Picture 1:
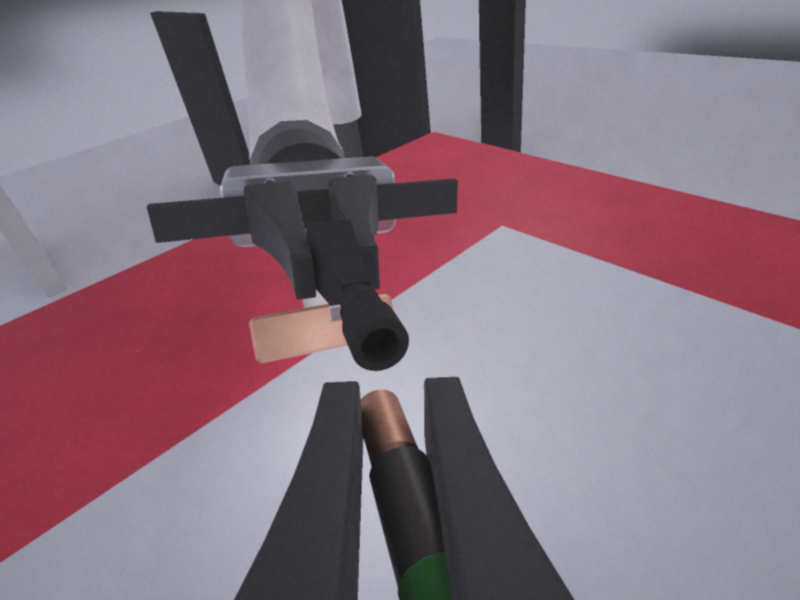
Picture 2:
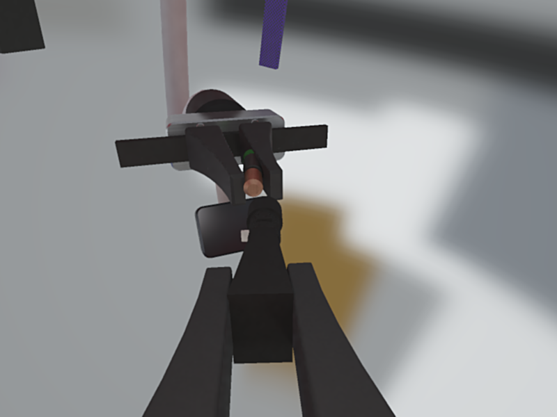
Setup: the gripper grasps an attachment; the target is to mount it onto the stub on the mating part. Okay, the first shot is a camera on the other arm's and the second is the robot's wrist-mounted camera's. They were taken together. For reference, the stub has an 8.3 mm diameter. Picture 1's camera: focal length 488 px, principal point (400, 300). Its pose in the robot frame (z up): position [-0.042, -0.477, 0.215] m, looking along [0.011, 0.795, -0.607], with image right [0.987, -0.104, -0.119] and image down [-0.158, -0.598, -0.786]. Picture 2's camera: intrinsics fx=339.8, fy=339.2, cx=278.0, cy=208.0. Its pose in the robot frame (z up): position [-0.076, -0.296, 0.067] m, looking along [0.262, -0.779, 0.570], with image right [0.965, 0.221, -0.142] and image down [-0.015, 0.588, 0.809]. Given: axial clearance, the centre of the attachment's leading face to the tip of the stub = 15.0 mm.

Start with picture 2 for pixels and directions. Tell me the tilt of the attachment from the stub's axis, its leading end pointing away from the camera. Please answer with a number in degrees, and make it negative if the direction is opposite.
0
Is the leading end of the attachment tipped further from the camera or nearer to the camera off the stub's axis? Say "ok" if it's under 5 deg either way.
ok
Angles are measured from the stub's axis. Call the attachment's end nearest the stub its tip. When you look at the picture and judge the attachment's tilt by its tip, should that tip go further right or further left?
The tip should go further left.
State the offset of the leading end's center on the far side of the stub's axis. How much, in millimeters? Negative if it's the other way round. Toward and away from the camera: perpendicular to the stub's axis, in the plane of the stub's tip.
+3.0
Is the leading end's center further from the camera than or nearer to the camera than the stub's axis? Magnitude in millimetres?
further, 3.0 mm
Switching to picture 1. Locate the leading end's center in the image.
(380, 346)
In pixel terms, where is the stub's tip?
(376, 402)
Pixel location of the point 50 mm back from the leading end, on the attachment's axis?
(337, 265)
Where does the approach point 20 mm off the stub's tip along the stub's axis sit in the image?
(358, 348)
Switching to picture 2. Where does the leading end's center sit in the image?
(265, 211)
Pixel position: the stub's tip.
(253, 189)
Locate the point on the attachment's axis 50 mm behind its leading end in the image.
(262, 297)
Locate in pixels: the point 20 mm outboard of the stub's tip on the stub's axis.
(253, 210)
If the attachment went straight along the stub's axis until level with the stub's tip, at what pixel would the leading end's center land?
(263, 195)
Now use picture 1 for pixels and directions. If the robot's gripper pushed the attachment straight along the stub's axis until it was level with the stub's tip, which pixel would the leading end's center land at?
(397, 386)
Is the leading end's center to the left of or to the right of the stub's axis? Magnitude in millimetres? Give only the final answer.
right, 4.9 mm
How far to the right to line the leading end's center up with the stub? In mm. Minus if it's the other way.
-4.9
